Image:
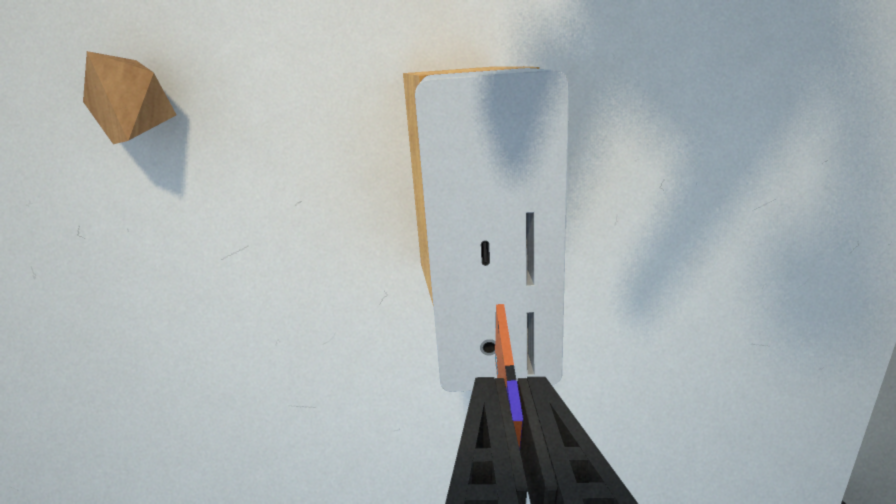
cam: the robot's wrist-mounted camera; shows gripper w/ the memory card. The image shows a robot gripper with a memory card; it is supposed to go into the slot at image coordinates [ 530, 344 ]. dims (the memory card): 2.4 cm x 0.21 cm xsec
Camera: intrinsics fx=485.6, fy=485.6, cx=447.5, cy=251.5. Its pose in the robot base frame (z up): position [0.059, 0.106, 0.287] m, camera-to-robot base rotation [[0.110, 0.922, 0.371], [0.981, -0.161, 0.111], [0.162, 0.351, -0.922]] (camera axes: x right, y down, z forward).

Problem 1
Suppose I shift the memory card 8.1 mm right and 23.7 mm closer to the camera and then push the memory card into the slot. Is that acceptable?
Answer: No. That move goes the wrong way. Swing the memory card's back end 5° right and 20° closer to the camera, pivoting on its leading end. Shift the memory card 8.1 mm right and 23.7 mm farther from the camera. Then slide it straight in.
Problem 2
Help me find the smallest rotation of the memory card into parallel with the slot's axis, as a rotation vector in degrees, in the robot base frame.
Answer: [-1, -20, -3]
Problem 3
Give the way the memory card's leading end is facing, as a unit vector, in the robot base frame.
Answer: [-0.34, 0.16, -0.93]
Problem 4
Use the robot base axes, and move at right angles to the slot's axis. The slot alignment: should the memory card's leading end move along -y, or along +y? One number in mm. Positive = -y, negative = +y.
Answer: -12.1
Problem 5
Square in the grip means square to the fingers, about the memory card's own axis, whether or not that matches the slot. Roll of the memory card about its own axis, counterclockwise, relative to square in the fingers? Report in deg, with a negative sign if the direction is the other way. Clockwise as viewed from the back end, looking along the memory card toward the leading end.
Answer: 4
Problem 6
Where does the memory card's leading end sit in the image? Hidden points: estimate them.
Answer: [499, 333]
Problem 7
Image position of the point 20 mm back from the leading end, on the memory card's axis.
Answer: [508, 399]
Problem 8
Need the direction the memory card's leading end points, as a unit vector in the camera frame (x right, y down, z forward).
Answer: [-0.03, -0.66, 0.75]
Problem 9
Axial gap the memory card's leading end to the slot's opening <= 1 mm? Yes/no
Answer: No
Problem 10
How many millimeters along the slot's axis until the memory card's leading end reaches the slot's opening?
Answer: 26.6 mm
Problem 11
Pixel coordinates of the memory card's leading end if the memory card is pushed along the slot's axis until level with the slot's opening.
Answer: [489, 290]
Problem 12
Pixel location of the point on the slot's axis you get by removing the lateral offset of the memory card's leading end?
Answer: [547, 395]
